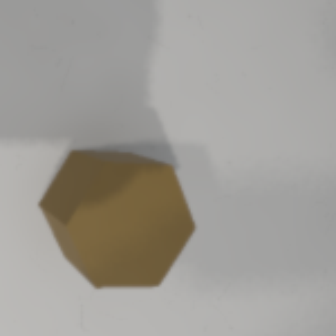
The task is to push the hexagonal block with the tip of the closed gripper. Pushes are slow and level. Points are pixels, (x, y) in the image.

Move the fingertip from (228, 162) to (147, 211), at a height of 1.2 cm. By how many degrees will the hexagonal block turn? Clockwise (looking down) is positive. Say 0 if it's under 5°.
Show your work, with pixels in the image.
In the image, it goes mostly left.
The center of mass is at (114, 215). Projected to the push's height, it's at (106, 210).
The push's line passes below the center of mass.
Pushing left, below the center of mass, turns it clockwise.
Answer: 17
